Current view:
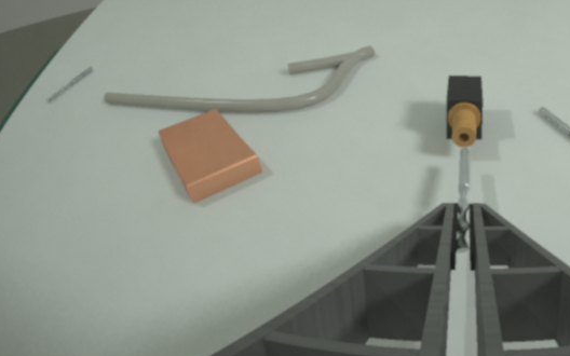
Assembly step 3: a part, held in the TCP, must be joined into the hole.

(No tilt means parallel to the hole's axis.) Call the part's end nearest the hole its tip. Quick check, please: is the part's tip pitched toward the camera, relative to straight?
No
